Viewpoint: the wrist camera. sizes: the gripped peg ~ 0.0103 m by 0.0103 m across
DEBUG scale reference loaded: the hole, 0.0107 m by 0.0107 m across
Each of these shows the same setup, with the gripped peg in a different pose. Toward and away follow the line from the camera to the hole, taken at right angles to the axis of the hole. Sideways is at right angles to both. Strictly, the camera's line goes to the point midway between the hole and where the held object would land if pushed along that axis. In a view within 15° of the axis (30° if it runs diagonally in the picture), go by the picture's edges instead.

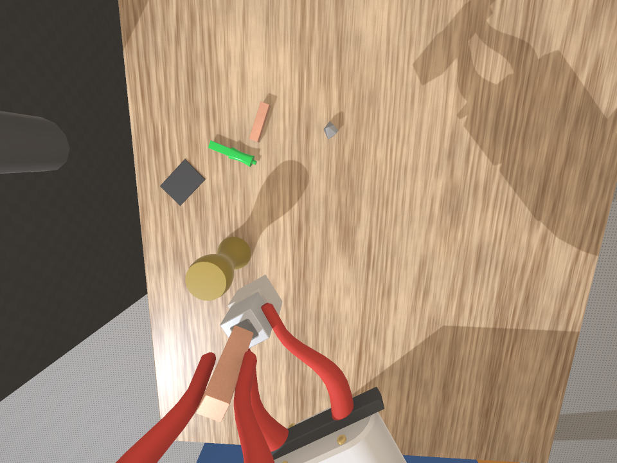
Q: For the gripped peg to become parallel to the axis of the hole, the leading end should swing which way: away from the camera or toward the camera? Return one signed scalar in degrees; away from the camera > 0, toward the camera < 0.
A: 6
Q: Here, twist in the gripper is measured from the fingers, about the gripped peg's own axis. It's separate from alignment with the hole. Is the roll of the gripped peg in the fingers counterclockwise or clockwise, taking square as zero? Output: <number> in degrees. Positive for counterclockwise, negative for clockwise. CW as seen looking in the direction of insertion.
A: -28

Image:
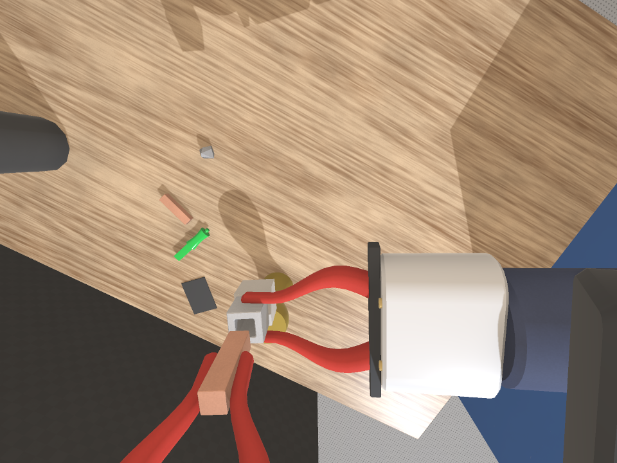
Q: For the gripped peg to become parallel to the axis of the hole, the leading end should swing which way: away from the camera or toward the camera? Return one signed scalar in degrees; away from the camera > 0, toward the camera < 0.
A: 0
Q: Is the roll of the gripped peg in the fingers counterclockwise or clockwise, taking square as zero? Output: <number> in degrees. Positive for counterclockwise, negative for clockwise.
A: 0

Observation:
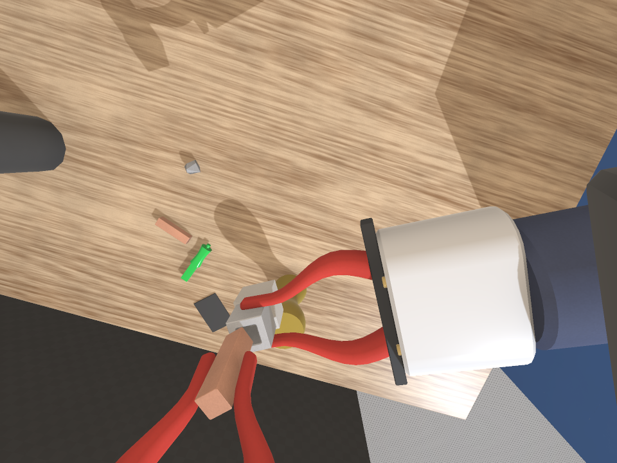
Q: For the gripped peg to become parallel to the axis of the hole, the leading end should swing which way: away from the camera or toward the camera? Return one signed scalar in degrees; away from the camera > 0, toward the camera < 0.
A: 1
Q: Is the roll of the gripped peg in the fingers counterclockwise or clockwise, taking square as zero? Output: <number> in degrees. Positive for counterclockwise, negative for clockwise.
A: 28

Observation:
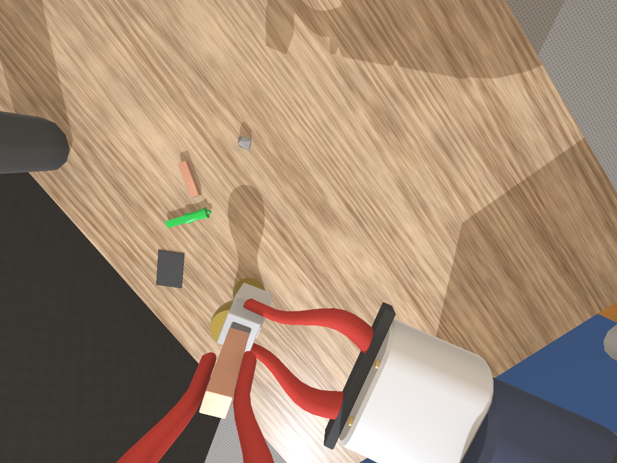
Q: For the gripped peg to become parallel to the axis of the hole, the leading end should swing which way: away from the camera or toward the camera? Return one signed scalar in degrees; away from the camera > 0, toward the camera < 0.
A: 4
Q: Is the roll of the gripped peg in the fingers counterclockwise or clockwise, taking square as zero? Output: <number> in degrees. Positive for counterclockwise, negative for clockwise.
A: -23

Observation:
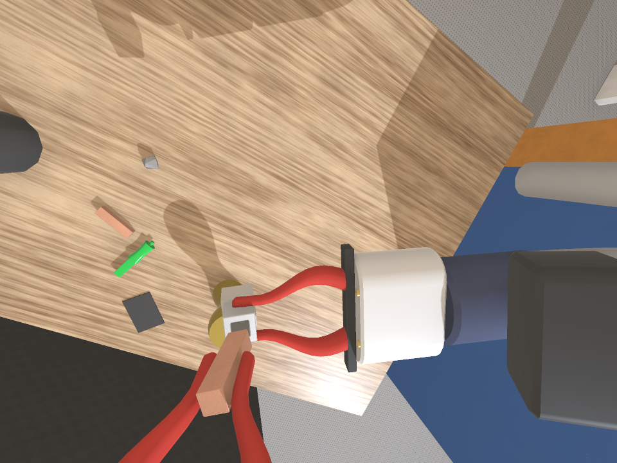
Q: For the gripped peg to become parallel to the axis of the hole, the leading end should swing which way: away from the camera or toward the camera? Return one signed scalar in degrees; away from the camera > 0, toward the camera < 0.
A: 0
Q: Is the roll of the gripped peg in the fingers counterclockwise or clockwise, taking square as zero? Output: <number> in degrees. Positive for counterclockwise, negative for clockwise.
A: 10

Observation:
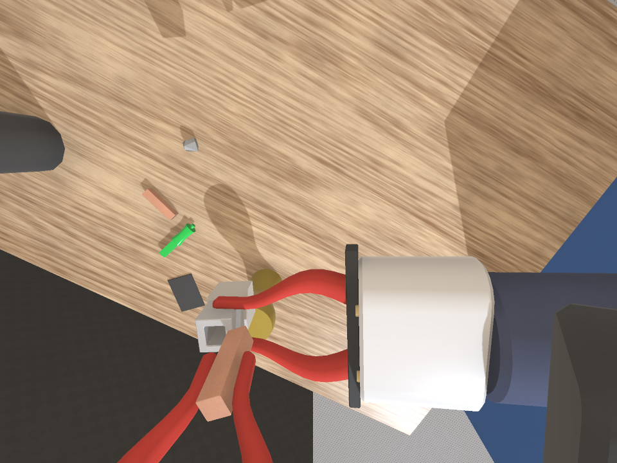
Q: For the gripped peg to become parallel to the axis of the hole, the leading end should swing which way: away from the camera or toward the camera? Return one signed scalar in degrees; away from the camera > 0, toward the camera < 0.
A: 5
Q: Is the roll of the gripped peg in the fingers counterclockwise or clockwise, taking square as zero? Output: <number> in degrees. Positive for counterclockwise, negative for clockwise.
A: 18

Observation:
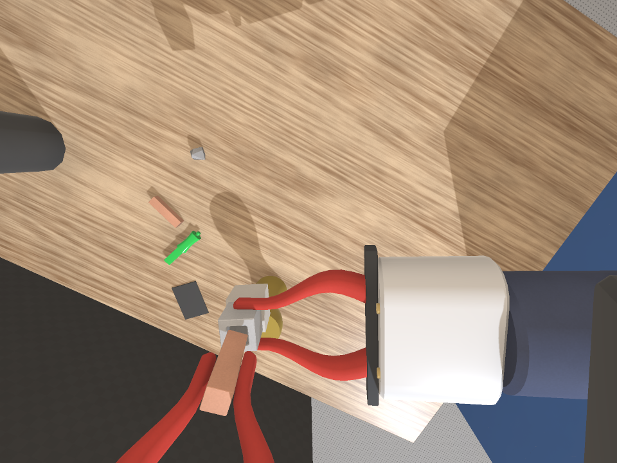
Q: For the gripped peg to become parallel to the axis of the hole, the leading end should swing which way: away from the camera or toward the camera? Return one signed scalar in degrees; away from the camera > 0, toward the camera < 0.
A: -3
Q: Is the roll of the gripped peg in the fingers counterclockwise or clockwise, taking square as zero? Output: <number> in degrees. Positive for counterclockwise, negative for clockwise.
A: -22

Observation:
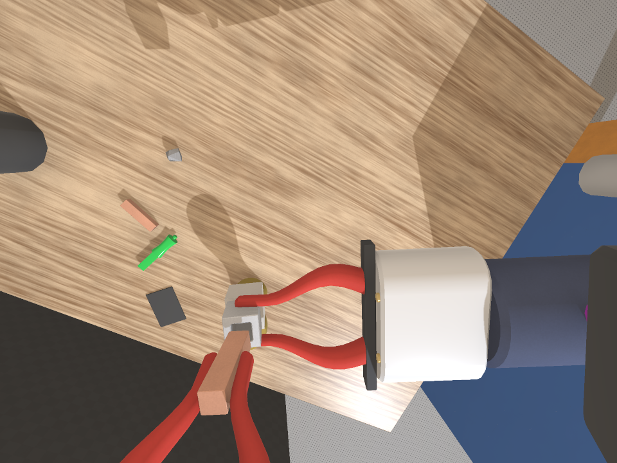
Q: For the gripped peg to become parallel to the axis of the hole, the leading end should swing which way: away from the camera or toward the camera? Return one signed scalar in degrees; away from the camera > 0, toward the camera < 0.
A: 3
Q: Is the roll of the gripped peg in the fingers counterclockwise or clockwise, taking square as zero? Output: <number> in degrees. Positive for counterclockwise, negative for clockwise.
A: 1
